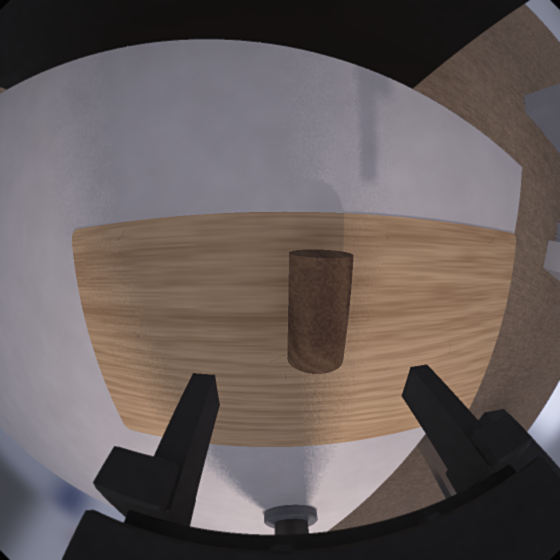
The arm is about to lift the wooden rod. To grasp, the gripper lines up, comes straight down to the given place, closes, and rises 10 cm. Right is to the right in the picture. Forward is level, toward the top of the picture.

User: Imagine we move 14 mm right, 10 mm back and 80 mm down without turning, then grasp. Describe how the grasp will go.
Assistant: It's held firmly, and lifts cleanly.
